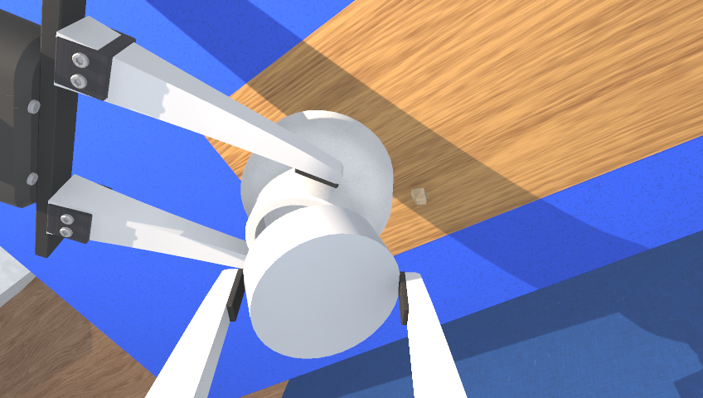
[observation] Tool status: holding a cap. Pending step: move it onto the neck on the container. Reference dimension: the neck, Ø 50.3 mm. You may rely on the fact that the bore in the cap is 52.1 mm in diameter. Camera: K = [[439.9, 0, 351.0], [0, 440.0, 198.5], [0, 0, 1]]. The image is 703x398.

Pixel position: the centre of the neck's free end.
(302, 244)
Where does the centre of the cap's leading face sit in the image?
(314, 266)
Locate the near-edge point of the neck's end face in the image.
(313, 200)
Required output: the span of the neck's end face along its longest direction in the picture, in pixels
113 px
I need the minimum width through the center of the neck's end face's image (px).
84 px
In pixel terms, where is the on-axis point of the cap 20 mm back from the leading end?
(328, 298)
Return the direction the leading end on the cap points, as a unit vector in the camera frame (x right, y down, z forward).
[-0.32, -0.45, 0.83]
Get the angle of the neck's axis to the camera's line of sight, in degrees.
42°
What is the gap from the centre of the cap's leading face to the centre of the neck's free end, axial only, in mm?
12.0 mm
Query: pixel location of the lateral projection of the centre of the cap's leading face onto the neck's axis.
(296, 263)
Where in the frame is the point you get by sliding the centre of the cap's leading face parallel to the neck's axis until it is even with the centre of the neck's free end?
(319, 247)
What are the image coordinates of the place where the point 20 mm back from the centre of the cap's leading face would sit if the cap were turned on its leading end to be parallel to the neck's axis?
(305, 304)
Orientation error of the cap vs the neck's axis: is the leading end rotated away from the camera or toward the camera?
Away
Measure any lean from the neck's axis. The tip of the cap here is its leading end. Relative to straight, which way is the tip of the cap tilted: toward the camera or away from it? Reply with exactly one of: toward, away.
away
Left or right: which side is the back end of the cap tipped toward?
Right
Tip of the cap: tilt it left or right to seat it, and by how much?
Right by 22°
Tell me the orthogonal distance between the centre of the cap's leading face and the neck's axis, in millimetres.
7.4 mm
